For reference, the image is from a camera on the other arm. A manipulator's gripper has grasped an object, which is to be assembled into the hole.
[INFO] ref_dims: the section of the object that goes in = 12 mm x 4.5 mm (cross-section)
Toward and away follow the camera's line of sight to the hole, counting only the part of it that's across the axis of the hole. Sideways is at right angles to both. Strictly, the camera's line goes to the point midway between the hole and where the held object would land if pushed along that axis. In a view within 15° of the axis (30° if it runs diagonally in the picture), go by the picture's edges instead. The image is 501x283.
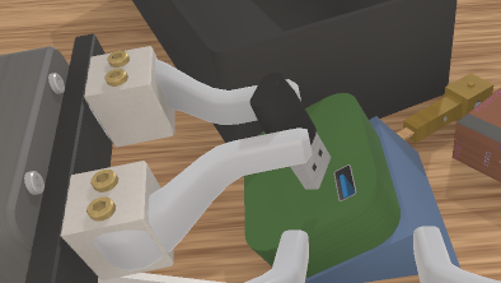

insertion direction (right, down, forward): [0.44, 0.57, 0.70]
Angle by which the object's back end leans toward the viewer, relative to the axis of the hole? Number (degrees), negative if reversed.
3.5
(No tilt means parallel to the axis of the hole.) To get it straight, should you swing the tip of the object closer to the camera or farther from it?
closer
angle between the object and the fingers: 74.6 degrees
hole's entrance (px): (344, 182)
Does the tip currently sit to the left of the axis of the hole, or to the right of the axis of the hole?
left
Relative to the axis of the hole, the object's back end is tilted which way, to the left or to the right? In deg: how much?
4.8 degrees right
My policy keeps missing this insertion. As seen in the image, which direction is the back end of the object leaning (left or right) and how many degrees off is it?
Right, 4.8 degrees
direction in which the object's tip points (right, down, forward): [0.34, 0.58, 0.74]
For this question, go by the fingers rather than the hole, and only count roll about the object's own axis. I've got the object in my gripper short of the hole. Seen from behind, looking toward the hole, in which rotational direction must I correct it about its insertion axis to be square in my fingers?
Counter-clockwise
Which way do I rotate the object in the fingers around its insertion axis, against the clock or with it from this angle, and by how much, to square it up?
Against the clock, 27.7°
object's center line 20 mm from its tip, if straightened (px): (280, 125)
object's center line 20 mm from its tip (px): (287, 123)
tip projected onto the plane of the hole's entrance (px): (331, 189)
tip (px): (318, 173)
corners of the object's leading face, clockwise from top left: (318, 157), (331, 157), (318, 189), (305, 189)
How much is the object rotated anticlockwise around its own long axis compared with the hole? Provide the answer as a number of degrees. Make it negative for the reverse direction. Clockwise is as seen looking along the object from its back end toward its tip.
-27.2
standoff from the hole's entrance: 7.5 mm
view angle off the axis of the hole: 50.1 degrees
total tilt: 5.9 degrees
